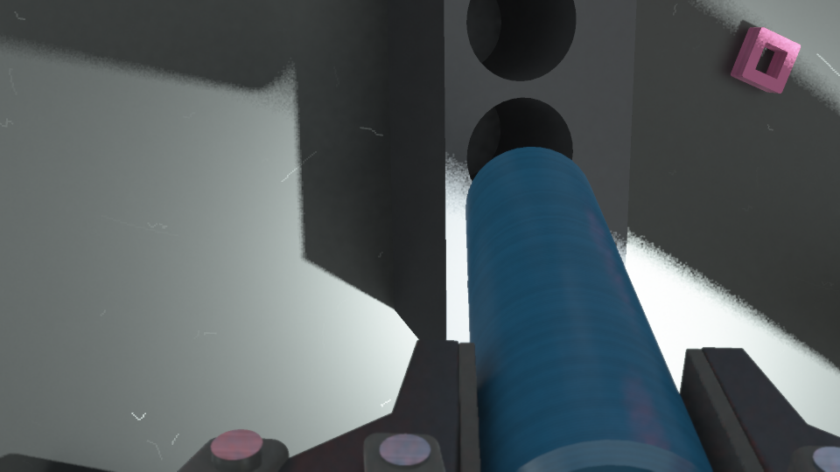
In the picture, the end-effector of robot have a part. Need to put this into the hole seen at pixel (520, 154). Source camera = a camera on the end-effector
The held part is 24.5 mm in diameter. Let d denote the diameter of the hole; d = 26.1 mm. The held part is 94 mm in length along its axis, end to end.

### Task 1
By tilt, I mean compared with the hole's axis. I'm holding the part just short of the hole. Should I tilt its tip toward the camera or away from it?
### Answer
Toward the camera.
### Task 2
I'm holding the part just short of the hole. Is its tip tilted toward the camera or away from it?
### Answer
Away from the camera.
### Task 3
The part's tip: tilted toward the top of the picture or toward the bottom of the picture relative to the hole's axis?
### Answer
up
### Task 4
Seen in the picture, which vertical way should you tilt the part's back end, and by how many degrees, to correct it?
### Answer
Up, 16°
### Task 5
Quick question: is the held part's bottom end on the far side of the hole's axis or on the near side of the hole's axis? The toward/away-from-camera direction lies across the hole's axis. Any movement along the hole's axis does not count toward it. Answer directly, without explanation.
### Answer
near side
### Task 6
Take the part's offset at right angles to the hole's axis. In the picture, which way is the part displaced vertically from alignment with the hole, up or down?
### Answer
Down
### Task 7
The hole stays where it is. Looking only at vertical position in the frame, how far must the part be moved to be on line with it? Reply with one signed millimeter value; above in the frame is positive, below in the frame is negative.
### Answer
+9 mm
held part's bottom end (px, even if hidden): [528, 205]
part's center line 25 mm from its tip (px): [540, 257]
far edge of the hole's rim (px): [567, 174]
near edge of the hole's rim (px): [471, 134]
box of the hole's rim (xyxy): [467, 97, 572, 210]
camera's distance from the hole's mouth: 20.3 cm
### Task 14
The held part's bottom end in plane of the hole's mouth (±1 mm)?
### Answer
no
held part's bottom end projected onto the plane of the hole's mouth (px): [475, 179]
